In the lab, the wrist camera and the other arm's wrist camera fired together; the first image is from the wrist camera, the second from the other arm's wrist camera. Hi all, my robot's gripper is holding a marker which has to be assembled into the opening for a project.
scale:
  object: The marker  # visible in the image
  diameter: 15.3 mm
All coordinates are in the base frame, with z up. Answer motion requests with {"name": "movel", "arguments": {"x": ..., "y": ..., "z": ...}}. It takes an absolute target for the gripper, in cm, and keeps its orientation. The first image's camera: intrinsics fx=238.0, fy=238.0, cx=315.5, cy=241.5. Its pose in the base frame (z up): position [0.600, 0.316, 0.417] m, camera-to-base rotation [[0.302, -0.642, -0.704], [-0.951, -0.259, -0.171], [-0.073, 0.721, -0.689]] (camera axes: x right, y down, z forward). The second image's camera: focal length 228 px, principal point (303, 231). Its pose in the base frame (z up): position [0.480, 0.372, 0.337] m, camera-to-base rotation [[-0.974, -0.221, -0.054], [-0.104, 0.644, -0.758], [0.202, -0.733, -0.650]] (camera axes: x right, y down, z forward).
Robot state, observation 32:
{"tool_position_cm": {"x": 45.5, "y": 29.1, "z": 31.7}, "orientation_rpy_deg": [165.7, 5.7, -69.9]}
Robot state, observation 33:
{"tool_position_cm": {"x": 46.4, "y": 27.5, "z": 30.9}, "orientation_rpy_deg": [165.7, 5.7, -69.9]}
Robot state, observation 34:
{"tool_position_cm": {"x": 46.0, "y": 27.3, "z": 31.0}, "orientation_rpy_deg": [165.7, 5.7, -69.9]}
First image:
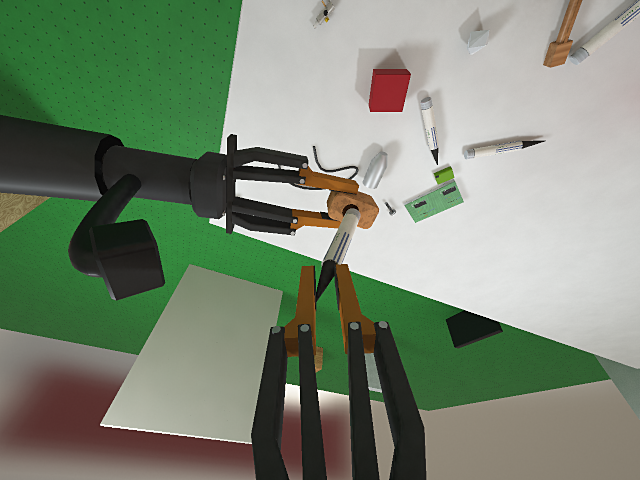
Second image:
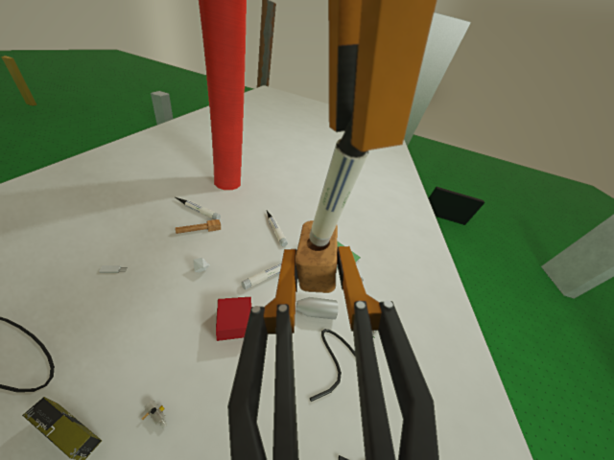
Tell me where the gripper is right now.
{"x": 46.0, "y": 27.3, "z": 31.0}
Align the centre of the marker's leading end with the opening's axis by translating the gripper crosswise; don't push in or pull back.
{"name": "movel", "arguments": {"x": 46.1, "y": 27.6, "z": 31.0}}
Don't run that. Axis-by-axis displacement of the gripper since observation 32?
{"x": 0.5, "y": -1.8, "z": -0.7}
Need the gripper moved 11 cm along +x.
{"name": "movel", "arguments": {"x": 57.0, "y": 27.3, "z": 31.0}}
